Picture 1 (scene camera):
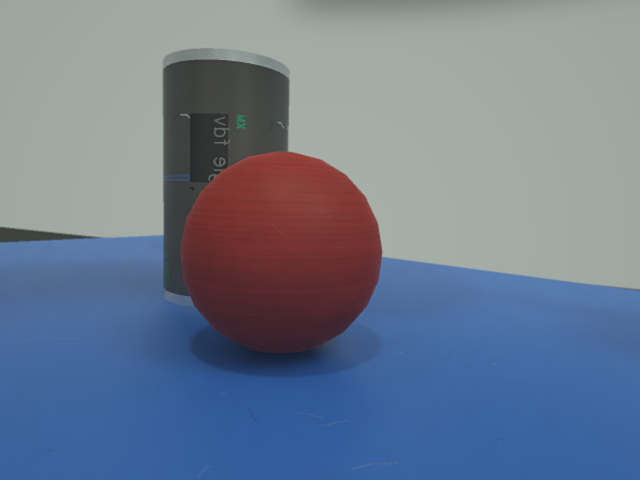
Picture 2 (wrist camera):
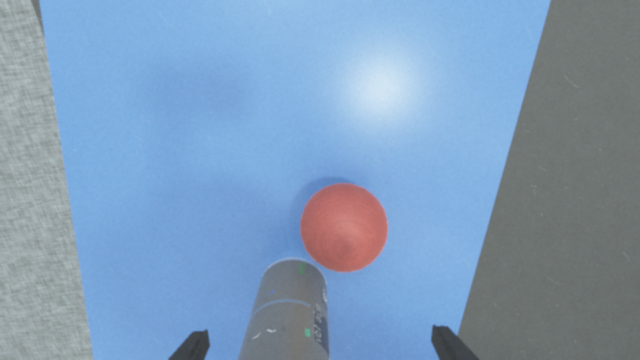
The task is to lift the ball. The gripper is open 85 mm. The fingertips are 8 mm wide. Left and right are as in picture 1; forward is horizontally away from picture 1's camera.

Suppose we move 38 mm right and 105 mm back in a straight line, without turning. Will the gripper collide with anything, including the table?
No.
